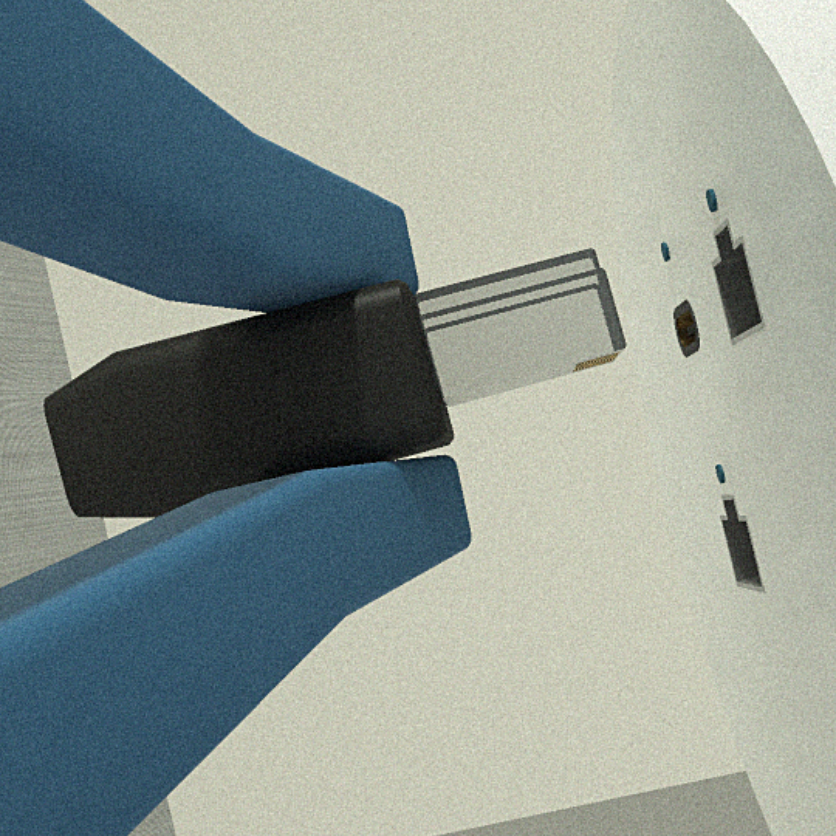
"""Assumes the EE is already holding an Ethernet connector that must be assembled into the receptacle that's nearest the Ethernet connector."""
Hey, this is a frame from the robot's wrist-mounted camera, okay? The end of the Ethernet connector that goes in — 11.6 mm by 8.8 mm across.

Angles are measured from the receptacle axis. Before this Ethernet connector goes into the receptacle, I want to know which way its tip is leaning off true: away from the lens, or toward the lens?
Toward the lens
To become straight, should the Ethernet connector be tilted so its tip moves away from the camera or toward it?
It should be tilted so its tip moves away from the camera.
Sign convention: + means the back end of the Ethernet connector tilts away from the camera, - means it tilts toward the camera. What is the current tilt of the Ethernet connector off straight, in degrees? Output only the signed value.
+3
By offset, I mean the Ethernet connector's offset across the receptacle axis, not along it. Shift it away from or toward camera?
Away
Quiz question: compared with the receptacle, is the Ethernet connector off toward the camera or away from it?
Toward it
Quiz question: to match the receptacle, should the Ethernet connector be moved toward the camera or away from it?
Away from it
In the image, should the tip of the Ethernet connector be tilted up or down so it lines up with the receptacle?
down
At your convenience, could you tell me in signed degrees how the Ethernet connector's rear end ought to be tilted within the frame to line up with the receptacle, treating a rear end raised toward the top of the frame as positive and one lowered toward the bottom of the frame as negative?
+2°
